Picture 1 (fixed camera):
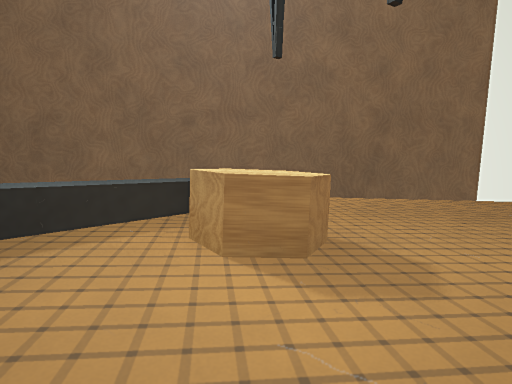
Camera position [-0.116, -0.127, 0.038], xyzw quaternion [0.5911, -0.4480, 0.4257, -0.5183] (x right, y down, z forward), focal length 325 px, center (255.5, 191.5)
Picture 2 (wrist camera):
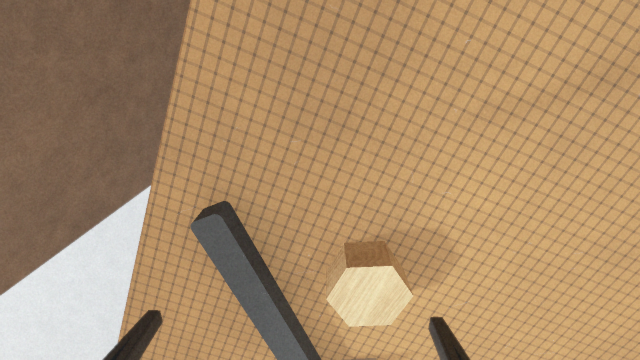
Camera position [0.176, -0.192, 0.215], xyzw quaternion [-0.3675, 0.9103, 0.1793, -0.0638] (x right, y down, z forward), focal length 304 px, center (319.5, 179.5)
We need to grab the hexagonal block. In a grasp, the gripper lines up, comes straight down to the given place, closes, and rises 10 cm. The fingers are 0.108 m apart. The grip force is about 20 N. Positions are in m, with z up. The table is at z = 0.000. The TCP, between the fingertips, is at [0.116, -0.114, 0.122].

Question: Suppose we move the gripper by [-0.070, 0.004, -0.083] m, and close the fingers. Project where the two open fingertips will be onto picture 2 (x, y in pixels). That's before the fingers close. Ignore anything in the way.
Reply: [299, 279] and [450, 283]

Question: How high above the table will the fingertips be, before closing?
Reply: 0.039 m

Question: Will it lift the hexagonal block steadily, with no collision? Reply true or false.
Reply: false

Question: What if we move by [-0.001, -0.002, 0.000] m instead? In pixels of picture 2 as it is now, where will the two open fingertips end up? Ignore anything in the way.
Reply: [166, 313] and [434, 319]

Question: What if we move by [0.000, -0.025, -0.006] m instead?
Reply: [202, 271] and [473, 278]

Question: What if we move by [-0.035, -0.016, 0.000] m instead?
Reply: [254, 340] and [513, 346]

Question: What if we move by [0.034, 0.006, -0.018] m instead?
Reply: [108, 249] and [356, 255]
